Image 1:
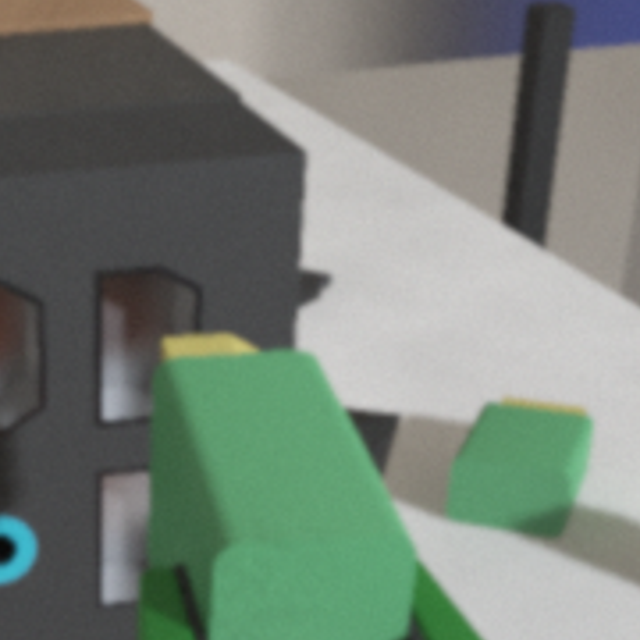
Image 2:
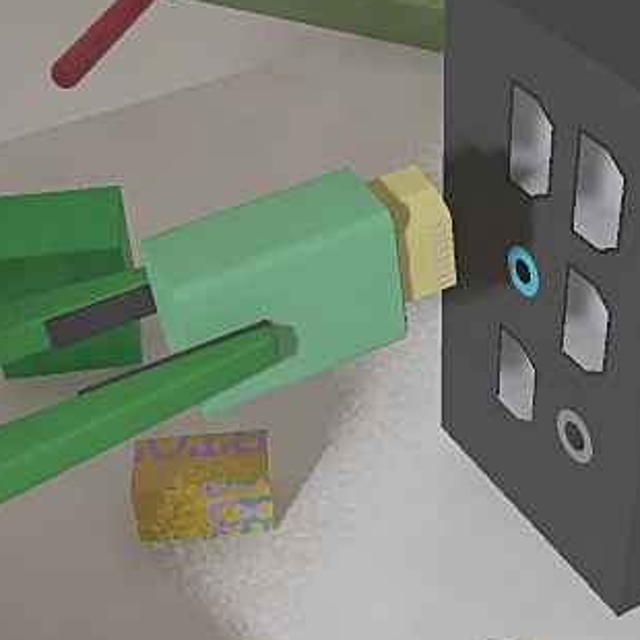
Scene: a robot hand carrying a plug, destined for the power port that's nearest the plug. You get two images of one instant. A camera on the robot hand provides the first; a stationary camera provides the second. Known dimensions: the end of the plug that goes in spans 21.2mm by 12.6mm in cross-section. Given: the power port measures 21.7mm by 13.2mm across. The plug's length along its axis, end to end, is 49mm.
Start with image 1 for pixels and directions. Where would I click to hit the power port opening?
[147, 346]
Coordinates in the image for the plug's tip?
[212, 413]
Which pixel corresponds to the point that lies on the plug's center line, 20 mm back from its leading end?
[244, 499]
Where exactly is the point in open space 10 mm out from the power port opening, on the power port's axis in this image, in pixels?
[164, 371]
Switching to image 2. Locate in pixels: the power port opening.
[598, 198]
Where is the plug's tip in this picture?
[437, 231]
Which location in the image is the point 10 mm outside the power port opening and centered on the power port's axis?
[555, 213]
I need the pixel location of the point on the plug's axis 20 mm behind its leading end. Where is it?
[334, 270]
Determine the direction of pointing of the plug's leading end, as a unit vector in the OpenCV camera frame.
[0.88, -0.36, 0.31]
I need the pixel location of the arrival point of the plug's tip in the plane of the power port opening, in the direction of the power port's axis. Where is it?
[599, 175]
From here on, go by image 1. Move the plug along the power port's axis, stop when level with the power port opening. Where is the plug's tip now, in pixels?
[146, 313]
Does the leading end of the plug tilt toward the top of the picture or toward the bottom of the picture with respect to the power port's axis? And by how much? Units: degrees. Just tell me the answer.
up, 5 degrees
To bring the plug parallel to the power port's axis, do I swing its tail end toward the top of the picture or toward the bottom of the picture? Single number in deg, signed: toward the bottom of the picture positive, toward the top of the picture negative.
-5
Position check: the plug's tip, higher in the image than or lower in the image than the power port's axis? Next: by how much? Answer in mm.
higher, 4.9 mm
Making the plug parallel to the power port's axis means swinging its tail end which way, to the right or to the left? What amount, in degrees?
right, 4 degrees
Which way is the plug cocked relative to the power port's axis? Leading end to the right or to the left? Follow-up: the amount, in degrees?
right, 4 degrees
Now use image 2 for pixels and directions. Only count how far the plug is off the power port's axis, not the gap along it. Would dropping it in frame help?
Yes
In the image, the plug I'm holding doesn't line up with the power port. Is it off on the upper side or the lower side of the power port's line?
upper
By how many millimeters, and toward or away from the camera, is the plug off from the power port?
2.9 mm toward the camera.
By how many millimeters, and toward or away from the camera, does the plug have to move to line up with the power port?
2.9 mm away from the camera.
